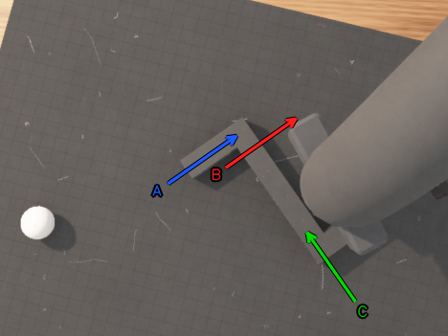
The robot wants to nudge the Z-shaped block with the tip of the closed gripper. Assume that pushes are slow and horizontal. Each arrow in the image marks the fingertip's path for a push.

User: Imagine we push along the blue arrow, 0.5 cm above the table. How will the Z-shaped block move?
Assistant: It slides, and turns clockwise by about 25° (seen from above).
